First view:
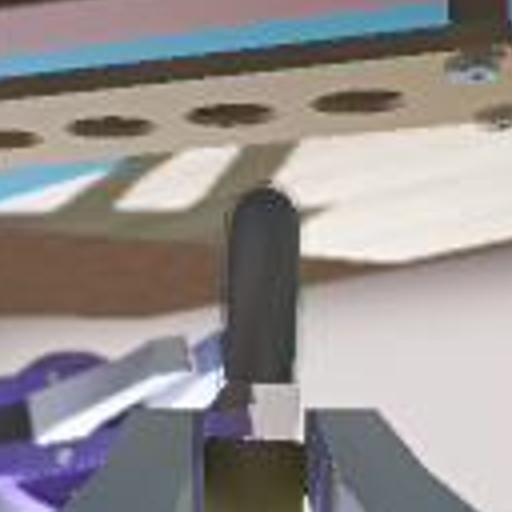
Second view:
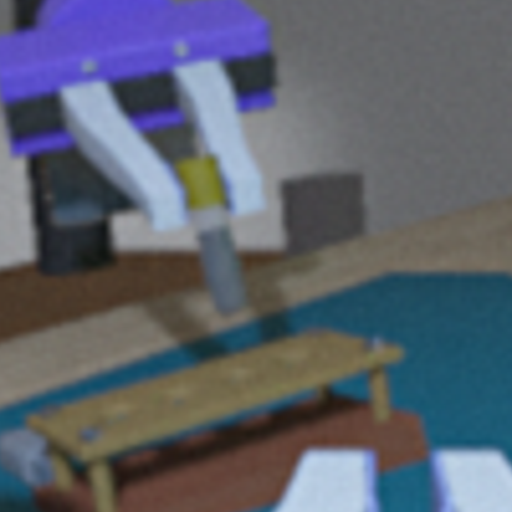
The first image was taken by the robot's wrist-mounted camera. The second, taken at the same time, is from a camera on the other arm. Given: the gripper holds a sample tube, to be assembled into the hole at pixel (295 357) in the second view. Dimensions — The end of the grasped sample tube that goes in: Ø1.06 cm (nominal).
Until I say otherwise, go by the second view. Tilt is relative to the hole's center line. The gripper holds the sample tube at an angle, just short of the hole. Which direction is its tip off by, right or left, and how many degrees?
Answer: Right, 4 degrees
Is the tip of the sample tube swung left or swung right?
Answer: It's swung right.
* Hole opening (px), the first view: [361, 102]
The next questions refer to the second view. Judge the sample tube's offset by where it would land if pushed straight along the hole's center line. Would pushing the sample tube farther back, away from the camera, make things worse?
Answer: Yes
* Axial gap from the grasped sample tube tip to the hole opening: 12.6 mm
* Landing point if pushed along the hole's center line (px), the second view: [240, 359]
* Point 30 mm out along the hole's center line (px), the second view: [279, 253]
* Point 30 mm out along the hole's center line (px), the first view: [370, 320]
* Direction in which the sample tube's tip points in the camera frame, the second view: [0.21, 0.95, 0.22]
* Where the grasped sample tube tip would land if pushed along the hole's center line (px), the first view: [263, 86]
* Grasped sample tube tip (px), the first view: [266, 181]
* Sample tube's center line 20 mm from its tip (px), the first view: [260, 336]
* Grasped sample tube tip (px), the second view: [233, 317]
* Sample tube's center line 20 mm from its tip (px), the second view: [217, 249]
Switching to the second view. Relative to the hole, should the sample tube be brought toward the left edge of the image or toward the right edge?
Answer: It should be brought toward the right edge.
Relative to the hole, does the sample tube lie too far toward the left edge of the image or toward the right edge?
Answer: It lies too far toward the left edge.
